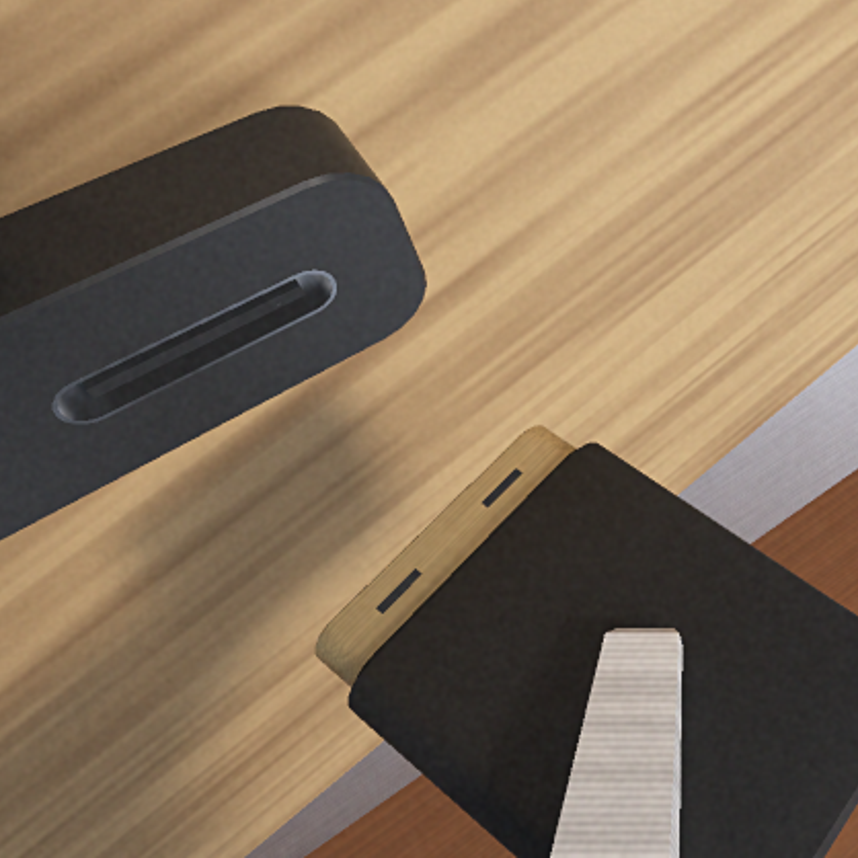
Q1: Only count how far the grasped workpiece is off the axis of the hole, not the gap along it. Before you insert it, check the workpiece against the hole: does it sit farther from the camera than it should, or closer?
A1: Closer
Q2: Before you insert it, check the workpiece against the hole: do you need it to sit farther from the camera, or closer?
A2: Farther
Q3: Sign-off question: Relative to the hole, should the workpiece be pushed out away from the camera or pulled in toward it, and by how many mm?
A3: Out away from the camera, 1.1 mm
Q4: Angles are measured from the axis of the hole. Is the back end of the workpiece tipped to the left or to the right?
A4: right
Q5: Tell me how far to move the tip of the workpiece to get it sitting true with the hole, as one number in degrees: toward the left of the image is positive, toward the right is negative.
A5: -16°
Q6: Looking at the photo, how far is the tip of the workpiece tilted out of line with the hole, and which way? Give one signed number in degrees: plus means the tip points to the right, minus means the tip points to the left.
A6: -16°
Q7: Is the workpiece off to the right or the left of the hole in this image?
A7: The right
